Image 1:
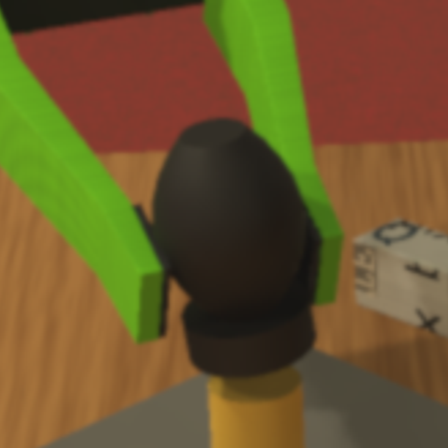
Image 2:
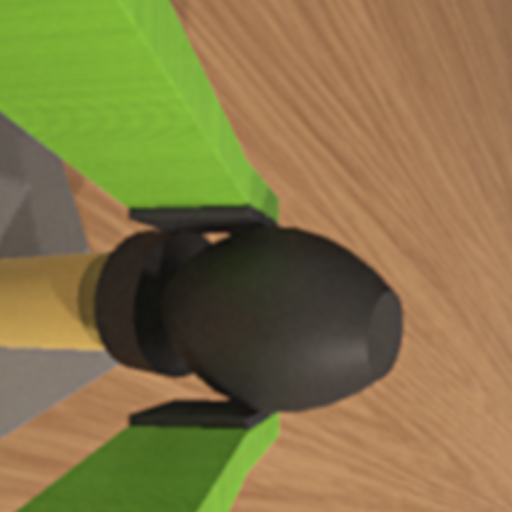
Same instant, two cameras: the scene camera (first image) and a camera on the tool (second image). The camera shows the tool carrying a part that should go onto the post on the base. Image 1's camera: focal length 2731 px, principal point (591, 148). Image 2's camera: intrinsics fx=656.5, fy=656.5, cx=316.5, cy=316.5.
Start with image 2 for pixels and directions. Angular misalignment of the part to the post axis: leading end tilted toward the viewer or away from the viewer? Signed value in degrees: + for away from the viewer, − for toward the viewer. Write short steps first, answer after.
Leading end at (148, 300)
50 mm back along its center line: (343, 328)
If it were straight, that would be at (345, 297)
The difference has a component of 0.9 px toward the viewer
At about 2.4 px/mm, that's 0.9 / 2.4 = 0.4 mm
Its rear end leans asin(0.4 / 50) = 0° that way
So: 0

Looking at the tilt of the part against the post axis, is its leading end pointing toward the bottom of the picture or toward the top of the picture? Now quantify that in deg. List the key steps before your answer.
Leading end at (148, 300)
50 mm back along its center line: (343, 328)
If it were straight, that would be at (345, 297)
The difference has a component of 31.3 px toward the bottom of the picture
At about 5.29 px/mm, that's 31.3 / 5.29 = 5.9 mm
Its rear end leans asin(5.9 / 50) = 7° that way, so its leading end points toward the top of the picture
So: 7 degrees up

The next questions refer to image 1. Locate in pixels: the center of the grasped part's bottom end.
(253, 346)

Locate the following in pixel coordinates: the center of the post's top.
(255, 381)

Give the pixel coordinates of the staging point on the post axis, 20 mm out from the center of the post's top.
(250, 308)

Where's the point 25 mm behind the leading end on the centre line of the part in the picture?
(236, 257)

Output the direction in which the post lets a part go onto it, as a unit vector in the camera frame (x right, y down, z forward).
[0.00, 0.92, 0.39]

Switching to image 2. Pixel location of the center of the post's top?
(117, 300)

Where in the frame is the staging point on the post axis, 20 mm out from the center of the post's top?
(183, 299)

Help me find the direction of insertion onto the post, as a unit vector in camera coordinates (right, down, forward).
[-0.87, 0.00, 0.49]

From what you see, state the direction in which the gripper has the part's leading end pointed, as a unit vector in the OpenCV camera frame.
[-0.86, -0.12, 0.49]

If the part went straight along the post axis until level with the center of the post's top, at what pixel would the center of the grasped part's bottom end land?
(117, 300)

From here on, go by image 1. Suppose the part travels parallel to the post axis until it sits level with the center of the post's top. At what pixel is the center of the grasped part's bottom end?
(255, 381)

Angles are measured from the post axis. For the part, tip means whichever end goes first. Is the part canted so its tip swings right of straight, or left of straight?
Right
